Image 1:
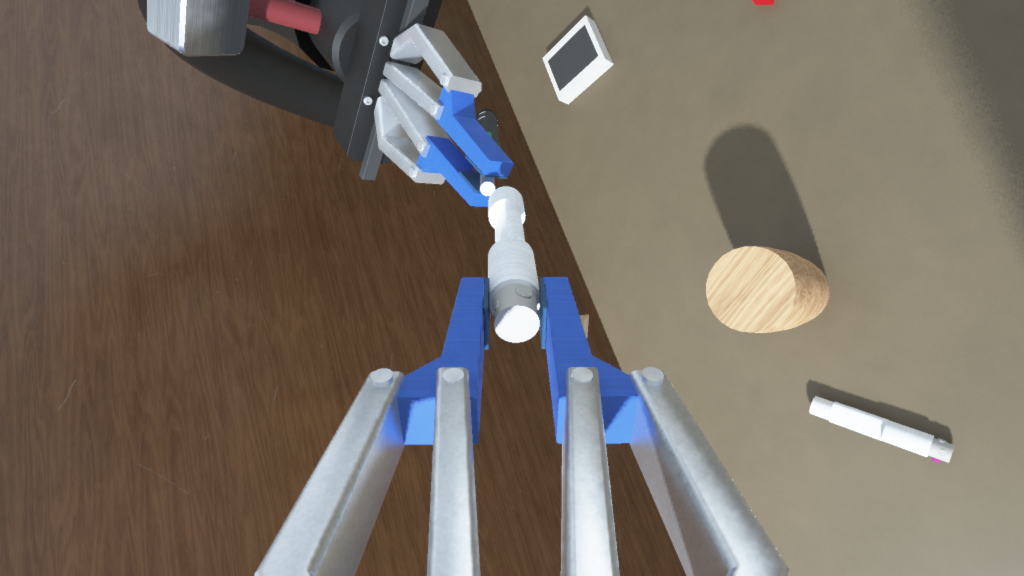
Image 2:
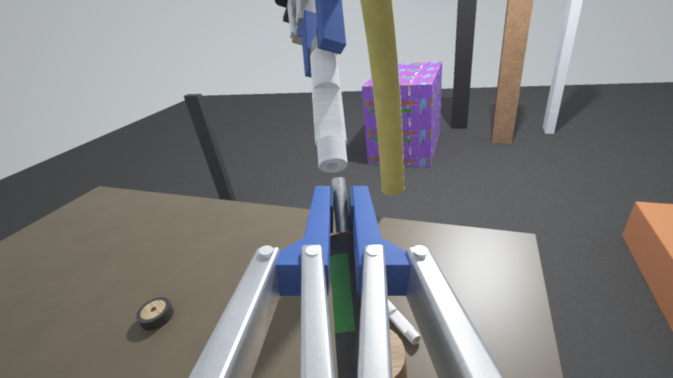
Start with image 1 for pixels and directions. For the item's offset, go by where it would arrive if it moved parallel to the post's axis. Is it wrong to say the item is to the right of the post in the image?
No
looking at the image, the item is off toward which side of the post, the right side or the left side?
the right side
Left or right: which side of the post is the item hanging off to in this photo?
right
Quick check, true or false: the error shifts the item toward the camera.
False
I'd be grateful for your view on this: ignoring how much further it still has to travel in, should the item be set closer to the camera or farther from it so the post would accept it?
closer
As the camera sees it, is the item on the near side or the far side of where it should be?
the far side
